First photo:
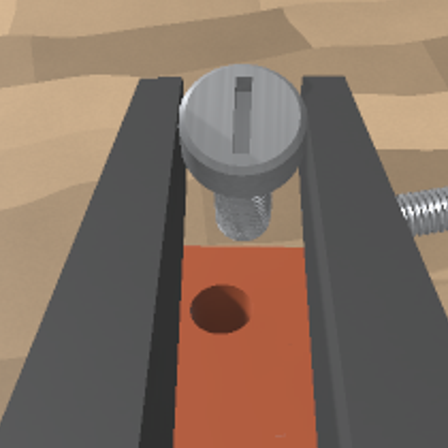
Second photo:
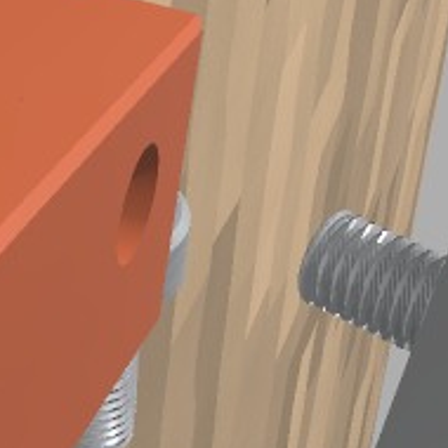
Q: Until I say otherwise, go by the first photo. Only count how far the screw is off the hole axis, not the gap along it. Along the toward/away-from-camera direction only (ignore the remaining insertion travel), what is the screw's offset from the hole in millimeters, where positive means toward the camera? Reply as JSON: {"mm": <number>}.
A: {"mm": -5.5}
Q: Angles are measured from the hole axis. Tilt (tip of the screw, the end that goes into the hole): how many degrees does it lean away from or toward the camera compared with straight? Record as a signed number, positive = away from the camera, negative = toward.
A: 20°
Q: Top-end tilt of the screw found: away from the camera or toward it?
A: The top end is tilted 20° toward the camera.
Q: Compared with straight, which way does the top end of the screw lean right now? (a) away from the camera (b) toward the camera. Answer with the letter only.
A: b
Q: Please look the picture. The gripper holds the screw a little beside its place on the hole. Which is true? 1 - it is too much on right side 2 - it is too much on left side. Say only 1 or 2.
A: 1
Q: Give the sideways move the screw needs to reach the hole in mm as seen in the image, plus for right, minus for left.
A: -3.9 mm
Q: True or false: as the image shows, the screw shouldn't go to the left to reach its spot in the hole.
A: False
